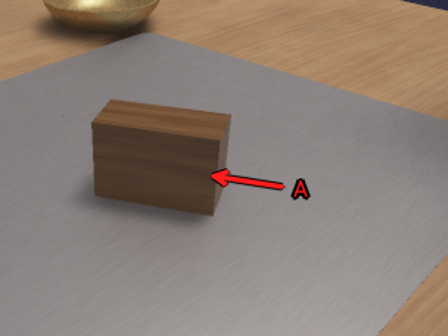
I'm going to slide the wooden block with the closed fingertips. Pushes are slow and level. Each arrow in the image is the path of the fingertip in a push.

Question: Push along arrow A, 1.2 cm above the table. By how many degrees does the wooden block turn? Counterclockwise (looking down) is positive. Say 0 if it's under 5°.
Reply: 0
